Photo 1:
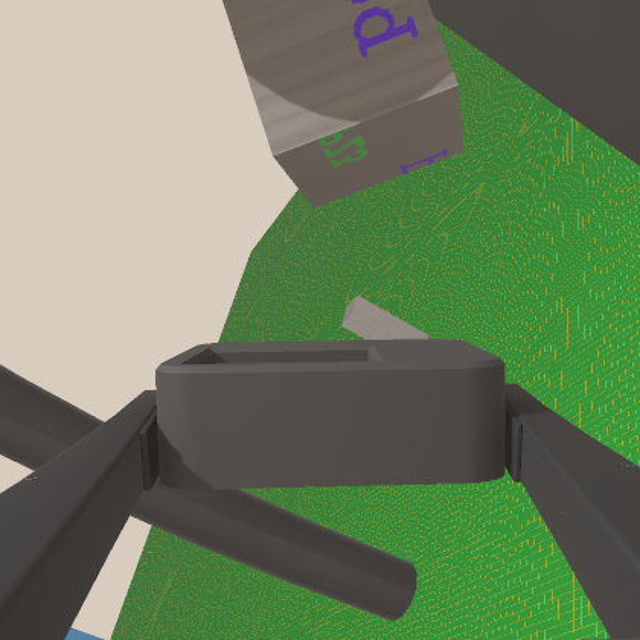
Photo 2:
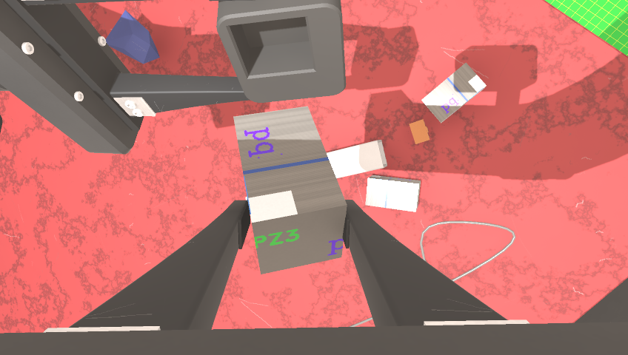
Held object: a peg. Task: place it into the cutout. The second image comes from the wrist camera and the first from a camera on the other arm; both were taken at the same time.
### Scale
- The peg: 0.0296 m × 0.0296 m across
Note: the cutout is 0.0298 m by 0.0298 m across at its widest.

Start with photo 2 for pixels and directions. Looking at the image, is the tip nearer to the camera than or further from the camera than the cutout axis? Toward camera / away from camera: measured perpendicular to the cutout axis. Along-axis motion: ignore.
further
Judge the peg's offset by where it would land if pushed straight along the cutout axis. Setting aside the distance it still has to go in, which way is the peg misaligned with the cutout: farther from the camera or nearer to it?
Farther
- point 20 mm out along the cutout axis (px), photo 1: (284, 238)
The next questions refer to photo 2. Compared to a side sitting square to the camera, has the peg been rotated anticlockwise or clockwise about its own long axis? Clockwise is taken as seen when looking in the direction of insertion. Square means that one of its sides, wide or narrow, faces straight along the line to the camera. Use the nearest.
clockwise
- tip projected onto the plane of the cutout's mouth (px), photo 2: (273, 76)
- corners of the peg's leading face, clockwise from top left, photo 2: (233, 116), (307, 106), (308, 159), (242, 170)
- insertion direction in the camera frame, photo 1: [0.02, 0.99, 0.11]
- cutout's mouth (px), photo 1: (286, 353)
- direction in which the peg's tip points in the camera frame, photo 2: [-0.24, -0.70, 0.67]
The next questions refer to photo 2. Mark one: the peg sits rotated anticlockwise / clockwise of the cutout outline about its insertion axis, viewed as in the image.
clockwise
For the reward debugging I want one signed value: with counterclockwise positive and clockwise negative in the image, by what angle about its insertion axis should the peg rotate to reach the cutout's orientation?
9°
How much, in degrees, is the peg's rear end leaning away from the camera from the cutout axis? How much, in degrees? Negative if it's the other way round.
-19
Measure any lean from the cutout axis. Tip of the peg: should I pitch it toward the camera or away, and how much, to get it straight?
Toward, 19°
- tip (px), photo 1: (377, 154)
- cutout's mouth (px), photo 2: (274, 50)
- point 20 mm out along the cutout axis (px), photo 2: (274, 89)
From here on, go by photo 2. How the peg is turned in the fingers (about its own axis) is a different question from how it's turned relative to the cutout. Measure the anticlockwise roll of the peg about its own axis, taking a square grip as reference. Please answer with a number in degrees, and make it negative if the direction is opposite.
2
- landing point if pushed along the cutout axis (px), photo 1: (379, 353)
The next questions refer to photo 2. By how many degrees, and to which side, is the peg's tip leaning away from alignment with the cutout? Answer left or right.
10 degrees, left
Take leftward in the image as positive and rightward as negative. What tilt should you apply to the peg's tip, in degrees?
-10°
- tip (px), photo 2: (273, 139)
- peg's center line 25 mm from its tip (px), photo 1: (331, 21)
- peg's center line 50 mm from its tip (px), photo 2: (299, 234)
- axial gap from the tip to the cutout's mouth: 34 mm
